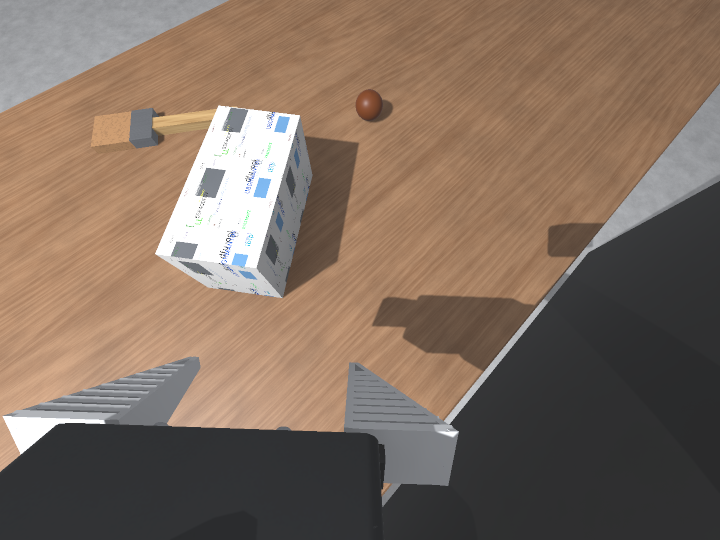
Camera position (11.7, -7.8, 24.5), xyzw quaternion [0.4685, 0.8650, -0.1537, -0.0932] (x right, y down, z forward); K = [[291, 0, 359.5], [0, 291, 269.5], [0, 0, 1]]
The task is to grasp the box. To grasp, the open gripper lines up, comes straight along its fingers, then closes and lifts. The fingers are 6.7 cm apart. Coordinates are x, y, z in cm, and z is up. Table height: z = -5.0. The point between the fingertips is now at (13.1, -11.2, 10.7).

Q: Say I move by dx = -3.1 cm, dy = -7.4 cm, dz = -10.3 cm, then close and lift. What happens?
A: The fingers miss it, and close on air.

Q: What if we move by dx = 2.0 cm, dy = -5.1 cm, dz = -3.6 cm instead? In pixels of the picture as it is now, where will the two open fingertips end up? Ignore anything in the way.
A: (141, 345) and (258, 349)

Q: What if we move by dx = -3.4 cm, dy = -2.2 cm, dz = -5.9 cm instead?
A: (254, 305) and (352, 308)
